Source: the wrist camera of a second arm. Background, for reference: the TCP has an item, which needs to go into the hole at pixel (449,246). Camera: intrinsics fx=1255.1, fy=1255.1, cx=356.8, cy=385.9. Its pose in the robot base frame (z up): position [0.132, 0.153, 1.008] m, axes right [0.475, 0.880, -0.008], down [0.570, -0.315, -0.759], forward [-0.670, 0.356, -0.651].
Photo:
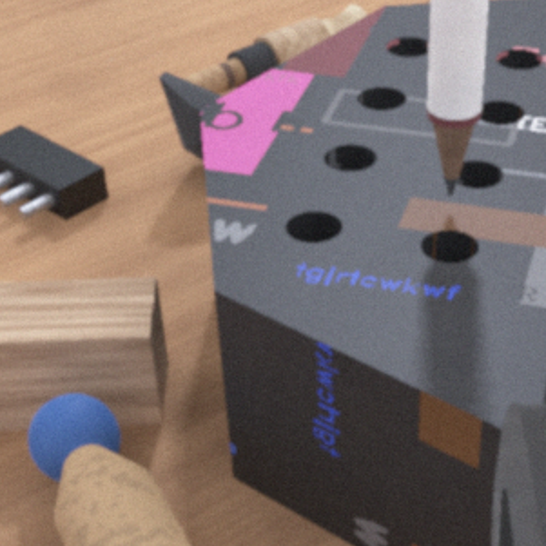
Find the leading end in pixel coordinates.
(450, 194)
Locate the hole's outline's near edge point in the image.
(449, 263)
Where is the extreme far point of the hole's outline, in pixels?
(450, 229)
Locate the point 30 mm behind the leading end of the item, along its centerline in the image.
(457, 39)
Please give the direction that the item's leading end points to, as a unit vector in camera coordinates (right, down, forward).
[0.01, 0.76, 0.65]
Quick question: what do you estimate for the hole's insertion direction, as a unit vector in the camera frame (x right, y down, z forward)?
[0.01, 0.76, 0.65]
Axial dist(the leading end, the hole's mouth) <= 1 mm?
No
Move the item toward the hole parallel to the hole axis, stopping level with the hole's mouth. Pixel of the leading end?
(449, 207)
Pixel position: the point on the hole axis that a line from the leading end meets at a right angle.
(450, 233)
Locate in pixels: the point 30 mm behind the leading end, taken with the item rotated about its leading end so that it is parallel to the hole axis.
(457, 39)
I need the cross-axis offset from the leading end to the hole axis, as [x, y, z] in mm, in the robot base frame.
[10.8, -6.6, 0.0]
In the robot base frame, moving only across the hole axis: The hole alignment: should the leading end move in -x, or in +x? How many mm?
+x, 10.8 mm
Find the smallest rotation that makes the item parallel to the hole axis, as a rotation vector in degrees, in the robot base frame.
[0, 0, 0]
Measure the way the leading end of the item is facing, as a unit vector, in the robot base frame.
[0.00, 0.00, -1.00]
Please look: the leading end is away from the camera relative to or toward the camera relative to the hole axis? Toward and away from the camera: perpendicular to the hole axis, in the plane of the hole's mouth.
Away
